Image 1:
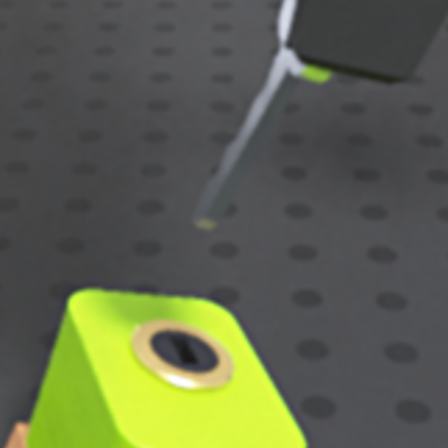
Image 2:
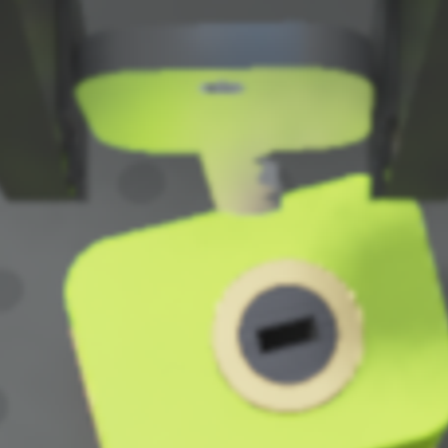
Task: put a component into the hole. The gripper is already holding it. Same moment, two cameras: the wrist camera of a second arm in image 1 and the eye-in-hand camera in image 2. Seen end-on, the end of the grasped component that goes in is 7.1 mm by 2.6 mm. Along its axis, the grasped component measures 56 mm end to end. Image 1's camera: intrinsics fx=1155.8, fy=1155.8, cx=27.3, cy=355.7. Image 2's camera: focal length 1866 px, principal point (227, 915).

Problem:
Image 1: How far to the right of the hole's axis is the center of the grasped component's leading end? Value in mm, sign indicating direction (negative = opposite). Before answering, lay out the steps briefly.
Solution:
Tip at (201, 224), hole at (184, 351)
Gap along the axis ≈ 27.7 mm
Pushed straight in, it lands at (149, 359)
Its miss has a component of 29.2 px left
Scale that way ≈ 5.7 px/mm
Offset = 29.2 / 5.7 = 5.1 mm
Final answer: -5.1
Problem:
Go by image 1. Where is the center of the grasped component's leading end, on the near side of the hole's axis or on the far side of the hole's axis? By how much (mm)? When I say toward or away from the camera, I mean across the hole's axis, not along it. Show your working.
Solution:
Image 1: tip at (201, 224), hole at (184, 351)
Image 2: tip at (252, 204), hole at (287, 334)
Let g be the gap along the axis, d the offset away from image 1's camera, and s the offset to the right in image 1
s ≈ -5.1 mm
In image 1 it looks 20.0 mm out along the axis: 0.85 g + 0.52 d + 0.01 s = 20.0
In image 2 it looks -6.0 mm across the axis (right is positive): 0.99 d - 0.13 s = -6.0
Solving: g = 27.7 mm, d = -6.7 mm
Final answer: 6.7 mm to the near side
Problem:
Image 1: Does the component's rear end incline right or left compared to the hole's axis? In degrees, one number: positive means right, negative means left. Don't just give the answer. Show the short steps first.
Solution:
Tip at (201, 224)
30 mm back along its center line: (292, 61)
If it were straight, that would be at (267, 48)
The difference has a component of 27.2 px right
At about 6.91 px/mm, that's 27.2 / 6.91 = 3.9 mm
Its rear end leans asin(3.9 / 30) = 7° that way, so its tip points left
Final answer: 7
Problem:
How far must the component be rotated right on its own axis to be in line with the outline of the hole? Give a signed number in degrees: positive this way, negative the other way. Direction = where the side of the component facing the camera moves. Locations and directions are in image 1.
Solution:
14
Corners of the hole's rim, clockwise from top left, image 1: (169, 337), (185, 338), (199, 365), (182, 364)
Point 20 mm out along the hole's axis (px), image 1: (221, 257)
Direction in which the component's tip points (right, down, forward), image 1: [-0.35, 0.72, 0.60]
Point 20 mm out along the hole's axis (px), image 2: (294, 286)
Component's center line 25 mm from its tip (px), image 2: (239, 146)
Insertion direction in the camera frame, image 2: [-0.01, -0.03, 1.00]
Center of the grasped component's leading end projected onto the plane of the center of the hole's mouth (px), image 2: (247, 281)
